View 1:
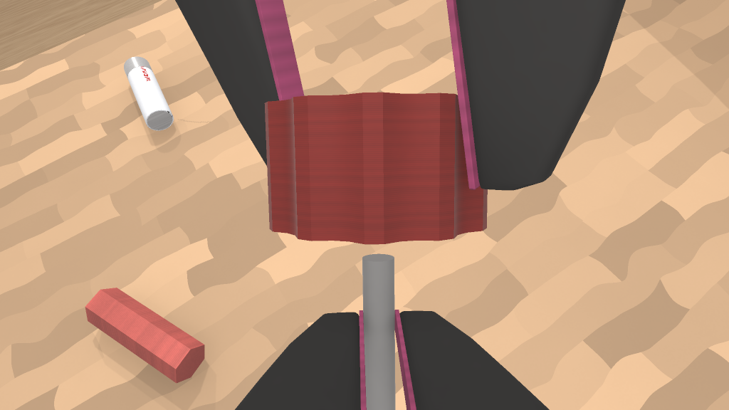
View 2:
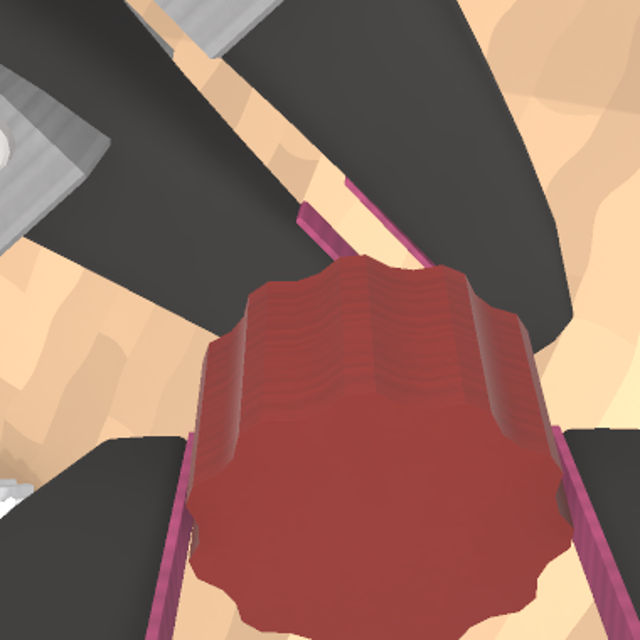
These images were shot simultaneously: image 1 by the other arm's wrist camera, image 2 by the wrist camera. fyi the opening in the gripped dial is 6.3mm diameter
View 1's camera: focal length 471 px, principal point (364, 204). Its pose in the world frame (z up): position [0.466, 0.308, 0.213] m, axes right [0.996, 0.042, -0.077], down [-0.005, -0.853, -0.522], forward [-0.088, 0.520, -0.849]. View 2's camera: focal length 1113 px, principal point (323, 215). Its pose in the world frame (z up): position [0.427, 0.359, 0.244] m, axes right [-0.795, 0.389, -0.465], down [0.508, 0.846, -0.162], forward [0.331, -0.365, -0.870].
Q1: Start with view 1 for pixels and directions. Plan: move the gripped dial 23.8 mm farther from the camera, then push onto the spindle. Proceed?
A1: Yes. It's already straight, so go ahead.
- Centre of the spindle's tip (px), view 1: (378, 257)
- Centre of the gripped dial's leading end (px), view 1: (377, 222)
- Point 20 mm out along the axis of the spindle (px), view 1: (376, 149)
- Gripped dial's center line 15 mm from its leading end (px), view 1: (376, 107)
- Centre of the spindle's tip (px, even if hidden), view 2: (513, 449)
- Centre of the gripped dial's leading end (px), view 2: (369, 390)
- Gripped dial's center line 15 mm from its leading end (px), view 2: (378, 532)
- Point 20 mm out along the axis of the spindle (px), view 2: (549, 618)
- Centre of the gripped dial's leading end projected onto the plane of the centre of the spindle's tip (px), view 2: (364, 311)
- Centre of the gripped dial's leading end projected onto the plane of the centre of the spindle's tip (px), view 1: (378, 299)
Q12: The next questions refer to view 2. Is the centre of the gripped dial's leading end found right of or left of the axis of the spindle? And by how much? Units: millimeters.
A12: Left, 12.3 mm
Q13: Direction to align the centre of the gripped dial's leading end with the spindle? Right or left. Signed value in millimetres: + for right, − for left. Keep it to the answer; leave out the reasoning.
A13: 12.3
